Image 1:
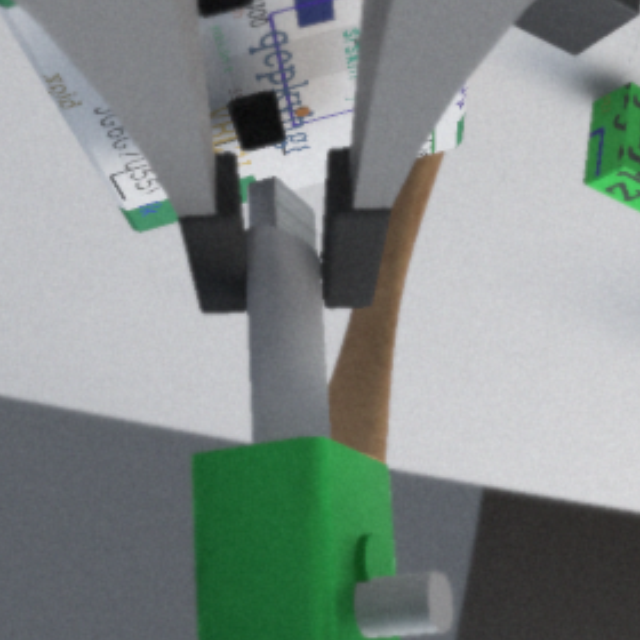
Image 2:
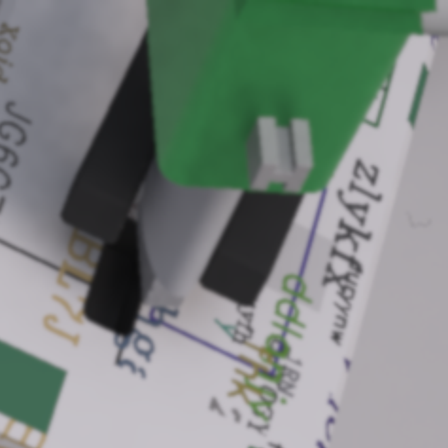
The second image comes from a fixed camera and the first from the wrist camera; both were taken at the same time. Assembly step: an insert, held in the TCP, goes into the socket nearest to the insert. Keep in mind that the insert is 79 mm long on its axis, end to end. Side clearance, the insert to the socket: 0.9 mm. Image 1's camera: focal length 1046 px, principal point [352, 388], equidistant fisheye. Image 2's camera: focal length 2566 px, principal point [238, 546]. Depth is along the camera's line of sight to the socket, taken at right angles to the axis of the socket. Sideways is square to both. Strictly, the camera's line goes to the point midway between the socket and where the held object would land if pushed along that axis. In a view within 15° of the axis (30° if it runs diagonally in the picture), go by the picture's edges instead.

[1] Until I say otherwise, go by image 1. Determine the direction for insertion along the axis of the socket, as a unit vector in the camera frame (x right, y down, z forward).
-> [-0.26, -0.93, 0.26]
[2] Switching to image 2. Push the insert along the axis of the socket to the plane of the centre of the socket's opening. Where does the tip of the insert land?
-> [120, 295]
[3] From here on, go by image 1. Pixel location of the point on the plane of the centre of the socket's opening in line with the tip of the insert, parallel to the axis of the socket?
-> [263, 130]
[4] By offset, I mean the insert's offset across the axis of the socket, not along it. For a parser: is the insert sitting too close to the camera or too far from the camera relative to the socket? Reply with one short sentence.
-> It is too far from the camera.
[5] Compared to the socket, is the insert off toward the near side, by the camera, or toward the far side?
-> Toward the far side, 2.5 mm.
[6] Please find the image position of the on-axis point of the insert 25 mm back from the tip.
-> [290, 381]
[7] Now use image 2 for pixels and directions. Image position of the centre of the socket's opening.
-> [122, 275]
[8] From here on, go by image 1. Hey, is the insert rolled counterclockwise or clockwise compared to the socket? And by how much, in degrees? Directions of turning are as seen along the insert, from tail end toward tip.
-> Counterclockwise, 19°
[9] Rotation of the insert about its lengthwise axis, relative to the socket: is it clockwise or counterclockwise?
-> Counterclockwise
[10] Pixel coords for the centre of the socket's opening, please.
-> [257, 122]
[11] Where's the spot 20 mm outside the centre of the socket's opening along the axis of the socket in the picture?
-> [294, 256]
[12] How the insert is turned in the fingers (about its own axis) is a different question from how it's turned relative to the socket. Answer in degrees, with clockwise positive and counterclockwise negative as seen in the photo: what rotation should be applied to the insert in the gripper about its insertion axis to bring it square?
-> +25°
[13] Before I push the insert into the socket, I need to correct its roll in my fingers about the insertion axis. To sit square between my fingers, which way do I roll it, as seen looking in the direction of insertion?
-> Clockwise
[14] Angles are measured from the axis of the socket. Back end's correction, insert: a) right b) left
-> a
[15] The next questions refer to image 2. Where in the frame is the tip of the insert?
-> [157, 258]
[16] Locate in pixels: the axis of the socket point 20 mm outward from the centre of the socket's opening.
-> [196, 200]
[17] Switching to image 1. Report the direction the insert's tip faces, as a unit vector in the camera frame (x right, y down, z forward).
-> [-0.06, -0.96, 0.27]
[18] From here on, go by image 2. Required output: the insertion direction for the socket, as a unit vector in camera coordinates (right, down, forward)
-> [-0.43, 0.30, 0.85]
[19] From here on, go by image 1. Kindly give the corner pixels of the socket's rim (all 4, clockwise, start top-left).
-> [227, 101], [272, 89], [285, 141], [244, 152]
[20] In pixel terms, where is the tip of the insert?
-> [282, 196]
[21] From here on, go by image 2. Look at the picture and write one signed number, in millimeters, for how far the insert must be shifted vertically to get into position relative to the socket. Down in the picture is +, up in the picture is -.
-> -1.4 mm
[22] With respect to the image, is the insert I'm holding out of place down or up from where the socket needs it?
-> down
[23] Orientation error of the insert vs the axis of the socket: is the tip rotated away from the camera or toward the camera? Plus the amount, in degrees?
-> Away, 4°
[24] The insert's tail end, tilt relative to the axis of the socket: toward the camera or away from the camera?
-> Toward
